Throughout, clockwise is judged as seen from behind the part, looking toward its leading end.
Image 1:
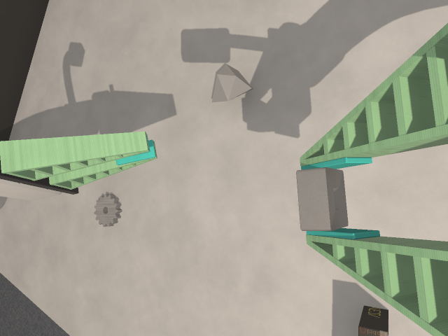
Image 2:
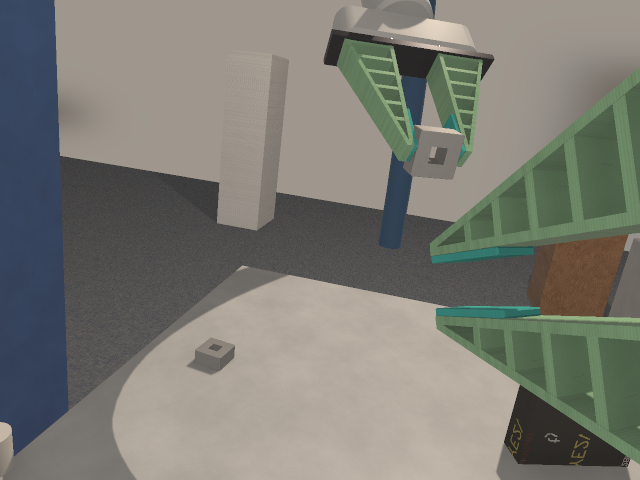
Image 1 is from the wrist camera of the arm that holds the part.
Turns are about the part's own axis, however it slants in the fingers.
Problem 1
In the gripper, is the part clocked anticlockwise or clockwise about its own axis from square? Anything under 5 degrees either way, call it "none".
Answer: none
